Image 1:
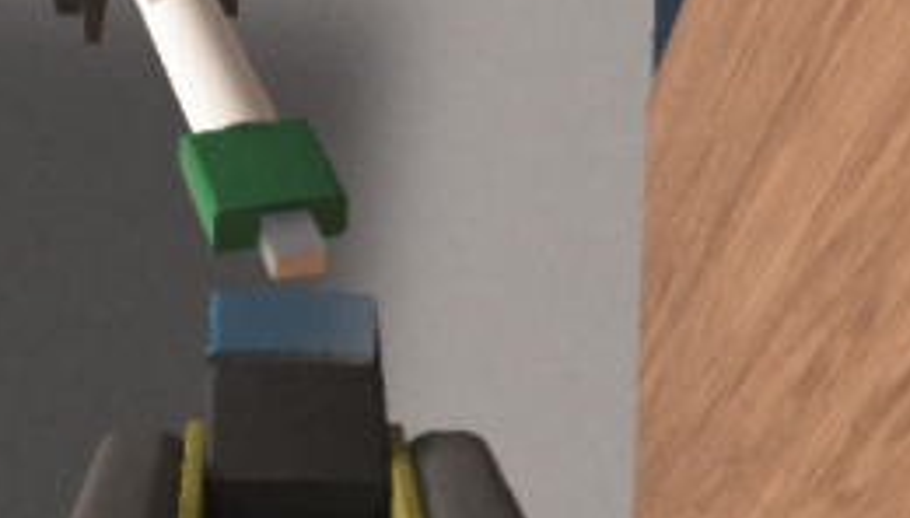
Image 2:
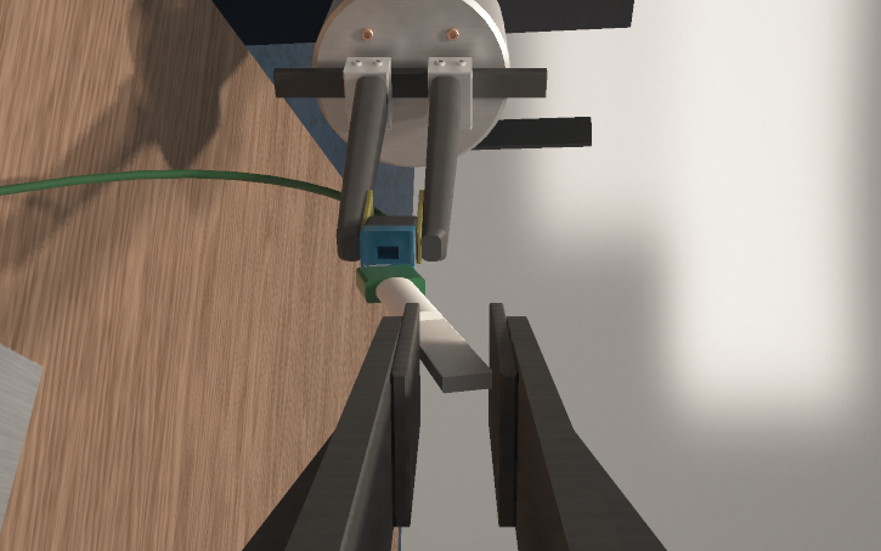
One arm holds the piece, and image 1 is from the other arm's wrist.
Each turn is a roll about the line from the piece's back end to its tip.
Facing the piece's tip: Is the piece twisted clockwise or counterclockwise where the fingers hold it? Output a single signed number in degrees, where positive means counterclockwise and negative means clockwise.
-0.1
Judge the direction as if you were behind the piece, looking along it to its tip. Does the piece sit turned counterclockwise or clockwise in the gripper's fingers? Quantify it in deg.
counterclockwise, 0.1°
